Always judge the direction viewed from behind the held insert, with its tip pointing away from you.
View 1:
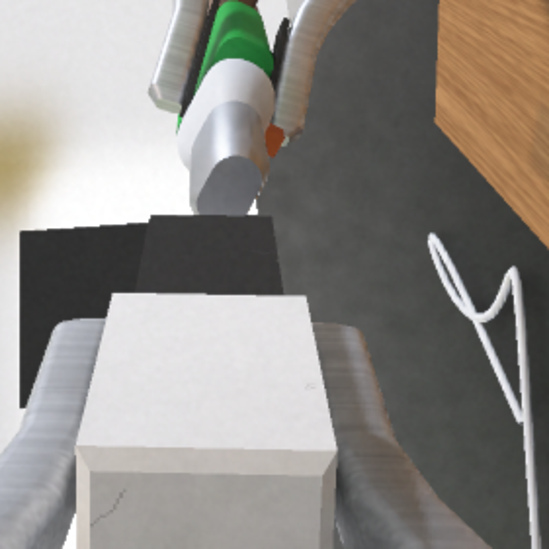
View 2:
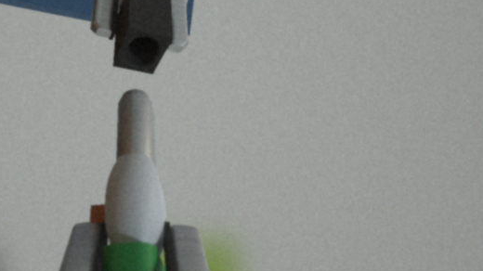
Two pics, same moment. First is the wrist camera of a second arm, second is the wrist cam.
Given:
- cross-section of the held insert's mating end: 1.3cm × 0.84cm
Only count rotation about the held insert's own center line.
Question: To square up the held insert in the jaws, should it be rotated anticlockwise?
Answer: No

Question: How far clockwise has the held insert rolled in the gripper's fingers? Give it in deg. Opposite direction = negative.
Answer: -10

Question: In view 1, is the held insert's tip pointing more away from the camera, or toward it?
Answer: Toward
